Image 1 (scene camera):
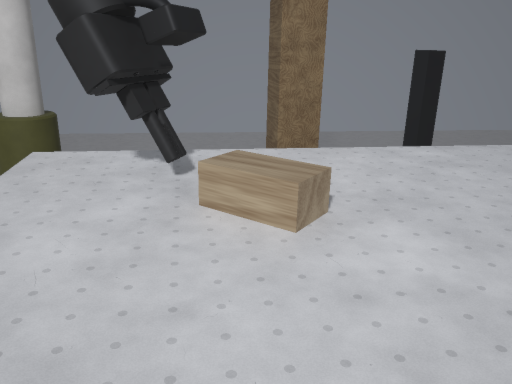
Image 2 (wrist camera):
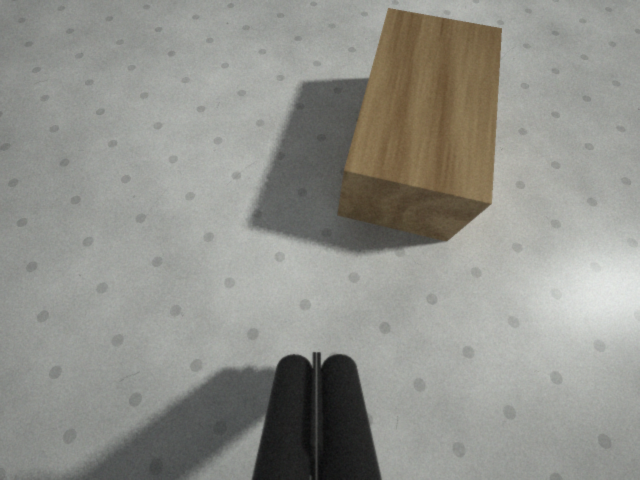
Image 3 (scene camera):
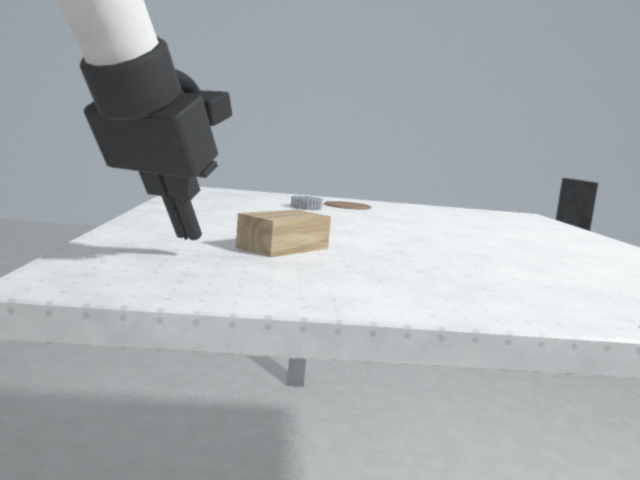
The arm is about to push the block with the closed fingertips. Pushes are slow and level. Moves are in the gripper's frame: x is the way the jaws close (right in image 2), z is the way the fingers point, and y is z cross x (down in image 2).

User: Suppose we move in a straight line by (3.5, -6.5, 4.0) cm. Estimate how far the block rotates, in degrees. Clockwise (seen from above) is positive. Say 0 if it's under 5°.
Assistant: 0
